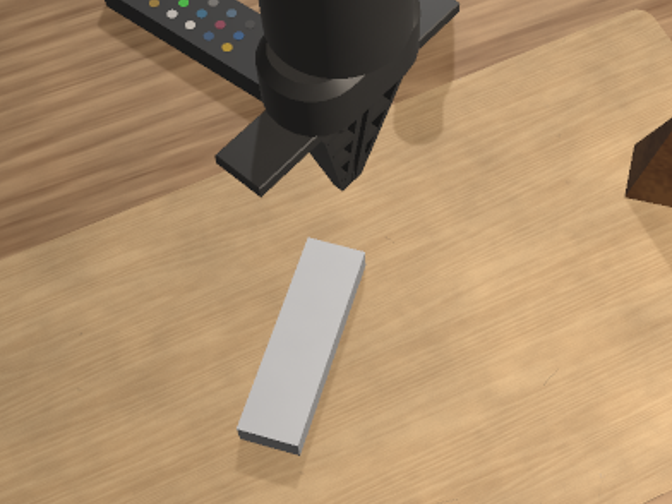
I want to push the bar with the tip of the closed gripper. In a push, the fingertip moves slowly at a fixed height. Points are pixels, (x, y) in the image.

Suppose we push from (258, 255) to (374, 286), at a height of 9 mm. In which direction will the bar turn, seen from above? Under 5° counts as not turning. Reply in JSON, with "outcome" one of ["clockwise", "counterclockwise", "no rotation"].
{"outcome": "clockwise"}
